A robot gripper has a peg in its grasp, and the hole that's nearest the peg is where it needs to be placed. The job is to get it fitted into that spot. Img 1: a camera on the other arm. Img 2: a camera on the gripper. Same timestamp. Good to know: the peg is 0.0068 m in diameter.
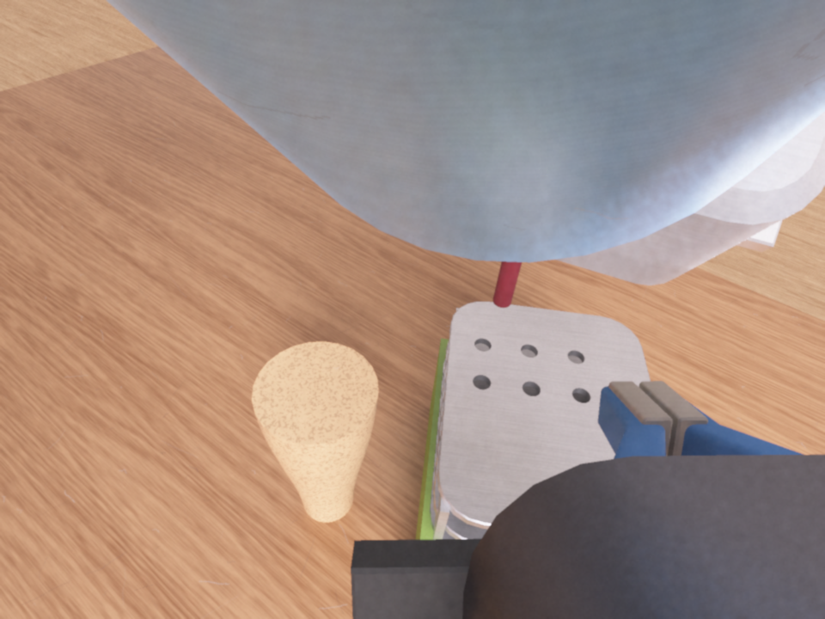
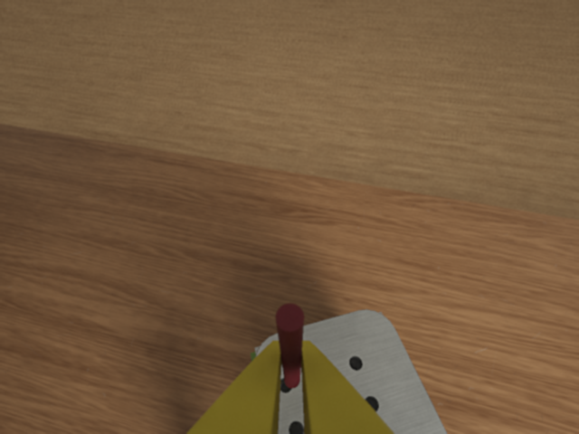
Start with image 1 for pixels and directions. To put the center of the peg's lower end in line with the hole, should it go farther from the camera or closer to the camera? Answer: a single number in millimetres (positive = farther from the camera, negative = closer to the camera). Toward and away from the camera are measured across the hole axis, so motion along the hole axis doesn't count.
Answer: 3.1
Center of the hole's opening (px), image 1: [482, 344]
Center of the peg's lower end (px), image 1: [501, 301]
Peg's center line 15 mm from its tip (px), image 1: [509, 270]
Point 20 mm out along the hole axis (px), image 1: [491, 310]
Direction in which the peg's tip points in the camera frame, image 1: [-0.05, 0.70, 0.71]
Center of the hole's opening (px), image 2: [285, 385]
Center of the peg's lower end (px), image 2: [292, 379]
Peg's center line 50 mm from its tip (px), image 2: [290, 344]
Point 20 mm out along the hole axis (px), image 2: [285, 376]
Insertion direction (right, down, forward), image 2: [0.00, 0.63, 0.77]
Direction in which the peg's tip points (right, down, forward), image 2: [0.01, 0.63, 0.77]
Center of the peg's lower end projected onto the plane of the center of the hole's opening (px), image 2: [292, 391]
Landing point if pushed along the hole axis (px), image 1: [488, 352]

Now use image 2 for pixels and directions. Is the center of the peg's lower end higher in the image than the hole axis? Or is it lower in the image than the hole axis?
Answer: Lower

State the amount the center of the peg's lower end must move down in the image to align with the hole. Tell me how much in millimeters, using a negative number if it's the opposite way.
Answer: -2.8
